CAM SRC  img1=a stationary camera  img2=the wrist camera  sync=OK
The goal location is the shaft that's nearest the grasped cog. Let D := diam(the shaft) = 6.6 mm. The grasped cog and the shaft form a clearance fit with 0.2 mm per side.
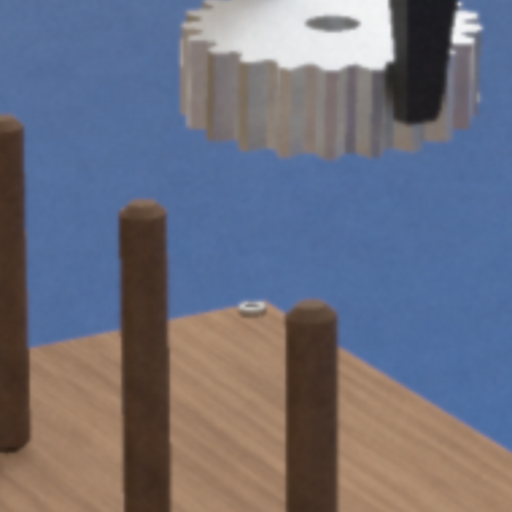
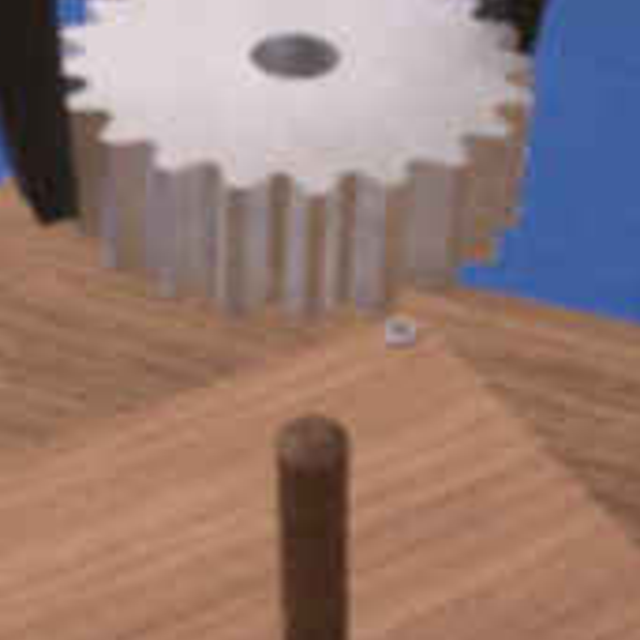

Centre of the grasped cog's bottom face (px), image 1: (330, 109)
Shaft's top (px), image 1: (311, 304)
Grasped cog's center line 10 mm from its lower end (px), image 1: (332, 34)
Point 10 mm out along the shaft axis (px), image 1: (310, 228)
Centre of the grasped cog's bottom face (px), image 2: (290, 180)
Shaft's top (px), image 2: (311, 429)
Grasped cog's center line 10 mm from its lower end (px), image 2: (294, 71)
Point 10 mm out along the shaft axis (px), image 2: (310, 344)
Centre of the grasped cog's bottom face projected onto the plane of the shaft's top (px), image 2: (296, 409)
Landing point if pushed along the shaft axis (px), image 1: (331, 300)
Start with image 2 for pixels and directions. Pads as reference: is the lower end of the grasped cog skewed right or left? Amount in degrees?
Left, 4 degrees
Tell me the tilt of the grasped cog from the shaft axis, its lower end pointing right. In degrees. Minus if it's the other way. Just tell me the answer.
-3
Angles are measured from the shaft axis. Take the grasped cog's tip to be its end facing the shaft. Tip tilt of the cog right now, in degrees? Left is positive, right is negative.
+3°
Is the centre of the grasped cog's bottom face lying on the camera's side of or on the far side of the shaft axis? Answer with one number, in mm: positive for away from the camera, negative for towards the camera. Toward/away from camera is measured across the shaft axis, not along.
3
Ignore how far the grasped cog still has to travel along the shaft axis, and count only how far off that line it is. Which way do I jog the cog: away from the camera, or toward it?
toward
